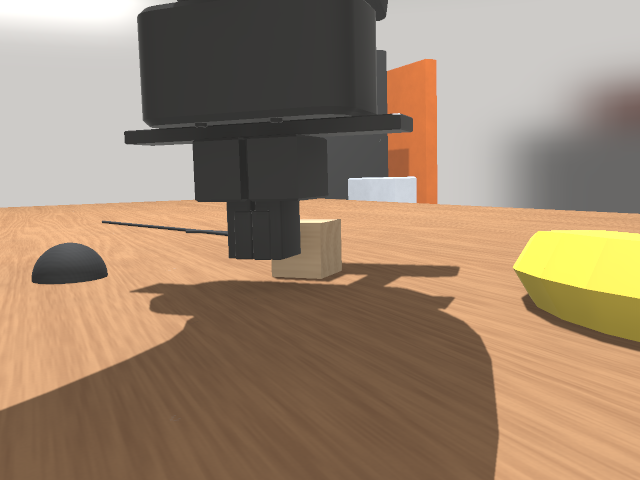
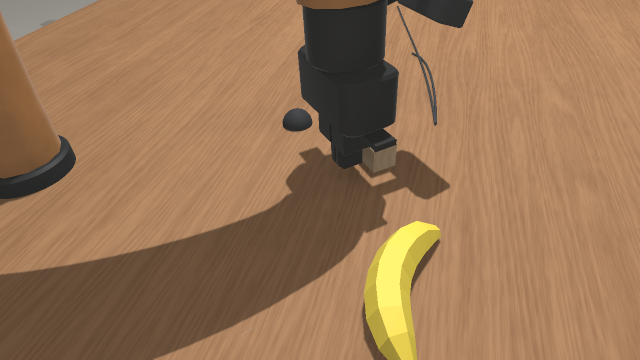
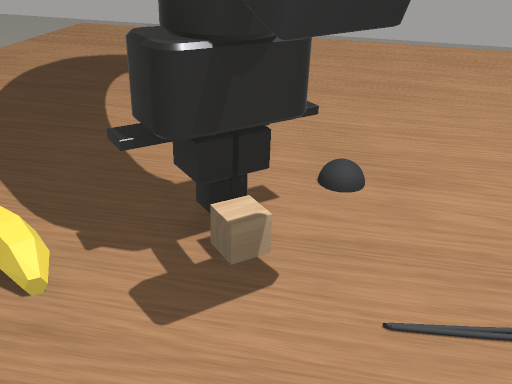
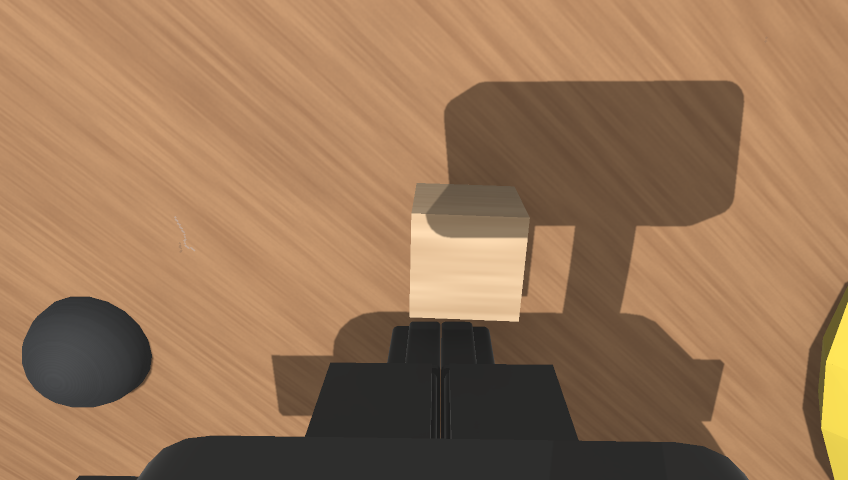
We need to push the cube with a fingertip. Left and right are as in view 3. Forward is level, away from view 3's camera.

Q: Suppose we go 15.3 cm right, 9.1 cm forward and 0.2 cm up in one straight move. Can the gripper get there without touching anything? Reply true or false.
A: false
